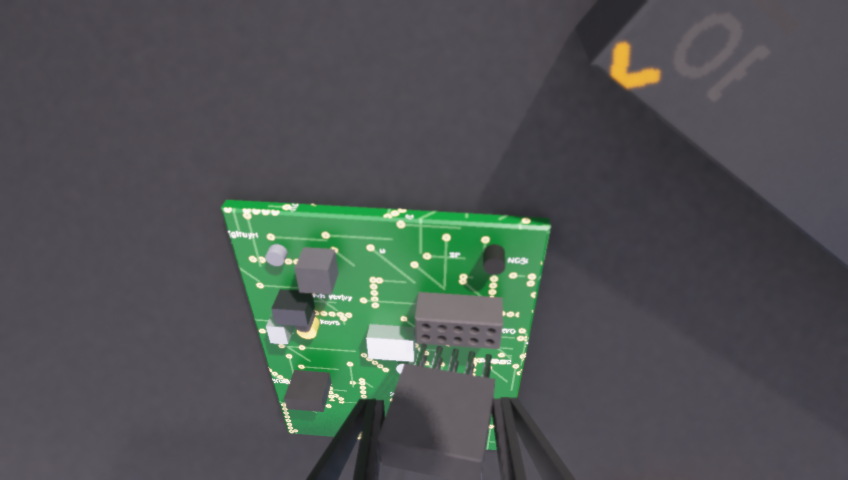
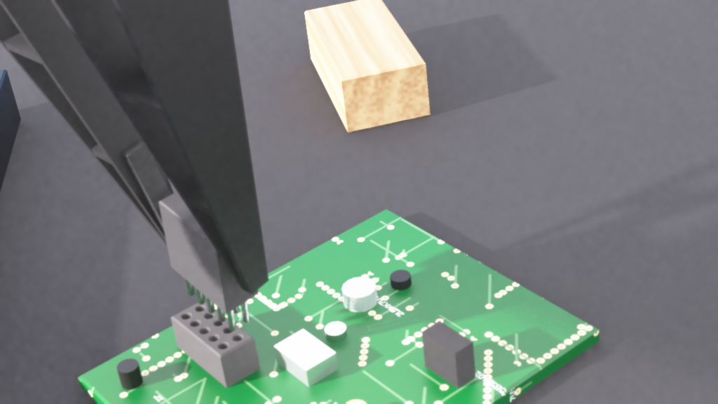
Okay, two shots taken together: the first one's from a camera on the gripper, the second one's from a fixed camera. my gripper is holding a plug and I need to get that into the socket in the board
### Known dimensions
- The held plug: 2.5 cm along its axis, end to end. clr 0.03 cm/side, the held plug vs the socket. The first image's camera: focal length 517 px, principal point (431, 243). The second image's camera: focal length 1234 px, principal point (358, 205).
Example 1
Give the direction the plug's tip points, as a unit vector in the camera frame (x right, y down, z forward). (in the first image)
[0.23, -0.58, 0.78]
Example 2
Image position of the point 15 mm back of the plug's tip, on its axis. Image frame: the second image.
(209, 252)
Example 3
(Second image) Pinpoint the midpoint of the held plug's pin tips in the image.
(218, 306)
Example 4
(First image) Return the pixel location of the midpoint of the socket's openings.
(458, 335)
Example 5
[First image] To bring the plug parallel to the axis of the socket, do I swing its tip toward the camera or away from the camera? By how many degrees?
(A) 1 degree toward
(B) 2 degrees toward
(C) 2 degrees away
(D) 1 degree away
B
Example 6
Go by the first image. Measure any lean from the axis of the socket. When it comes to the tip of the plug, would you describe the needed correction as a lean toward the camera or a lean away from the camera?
Toward
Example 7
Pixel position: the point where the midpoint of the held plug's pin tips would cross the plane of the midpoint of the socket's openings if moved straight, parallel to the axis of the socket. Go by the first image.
(456, 342)
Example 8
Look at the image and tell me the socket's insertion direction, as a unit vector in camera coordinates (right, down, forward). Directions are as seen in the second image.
[0.11, 0.84, 0.54]
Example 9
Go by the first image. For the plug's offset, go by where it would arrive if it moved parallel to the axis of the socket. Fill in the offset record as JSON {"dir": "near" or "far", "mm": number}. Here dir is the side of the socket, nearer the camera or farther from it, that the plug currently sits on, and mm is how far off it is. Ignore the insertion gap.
{"dir": "far", "mm": 2.5}
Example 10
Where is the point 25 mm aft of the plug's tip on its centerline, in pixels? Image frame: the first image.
(429, 462)
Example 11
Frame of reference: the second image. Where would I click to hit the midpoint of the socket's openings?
(211, 326)
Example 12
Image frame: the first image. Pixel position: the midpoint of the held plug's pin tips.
(455, 356)
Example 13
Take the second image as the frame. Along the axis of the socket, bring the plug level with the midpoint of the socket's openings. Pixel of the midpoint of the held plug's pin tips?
(221, 321)
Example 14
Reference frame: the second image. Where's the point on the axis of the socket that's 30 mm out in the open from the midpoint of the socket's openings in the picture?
(184, 204)
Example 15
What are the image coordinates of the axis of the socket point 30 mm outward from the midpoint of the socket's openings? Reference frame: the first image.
(450, 467)
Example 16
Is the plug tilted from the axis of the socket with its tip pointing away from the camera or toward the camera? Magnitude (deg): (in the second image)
Away, 9 degrees
